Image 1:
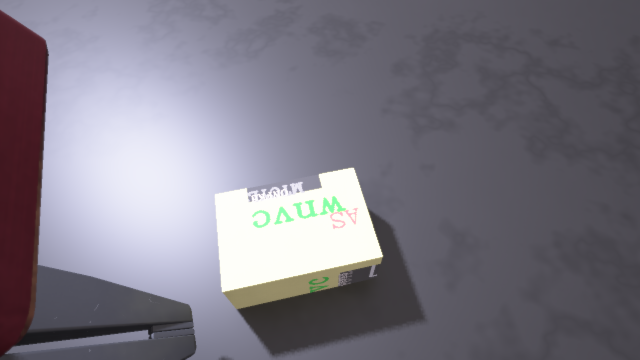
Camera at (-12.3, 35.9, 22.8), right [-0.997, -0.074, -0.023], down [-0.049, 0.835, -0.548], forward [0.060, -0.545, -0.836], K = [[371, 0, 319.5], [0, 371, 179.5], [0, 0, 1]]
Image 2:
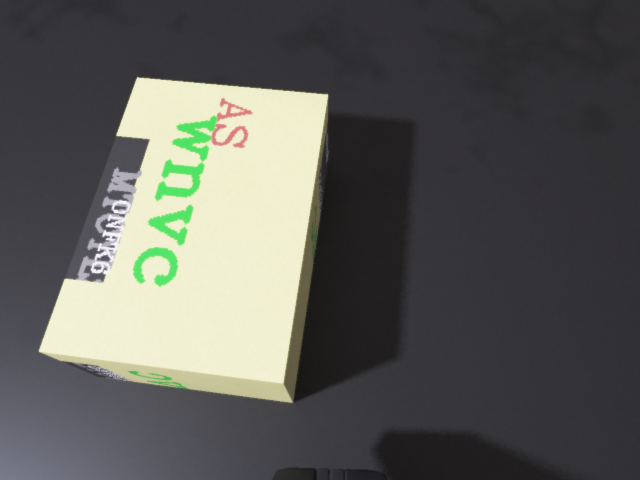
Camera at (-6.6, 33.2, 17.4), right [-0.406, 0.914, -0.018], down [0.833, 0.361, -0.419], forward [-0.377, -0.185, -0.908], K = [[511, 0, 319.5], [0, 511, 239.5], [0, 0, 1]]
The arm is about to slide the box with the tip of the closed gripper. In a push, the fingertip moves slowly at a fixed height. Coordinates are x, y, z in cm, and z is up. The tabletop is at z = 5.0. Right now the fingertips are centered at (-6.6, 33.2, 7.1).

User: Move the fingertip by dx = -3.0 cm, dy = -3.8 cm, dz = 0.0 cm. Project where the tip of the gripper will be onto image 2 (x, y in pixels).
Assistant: (225, 260)

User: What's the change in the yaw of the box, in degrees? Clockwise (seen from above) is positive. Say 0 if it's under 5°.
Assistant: 0

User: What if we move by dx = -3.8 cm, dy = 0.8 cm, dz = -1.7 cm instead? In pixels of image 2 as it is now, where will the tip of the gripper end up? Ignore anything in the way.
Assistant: (426, 330)
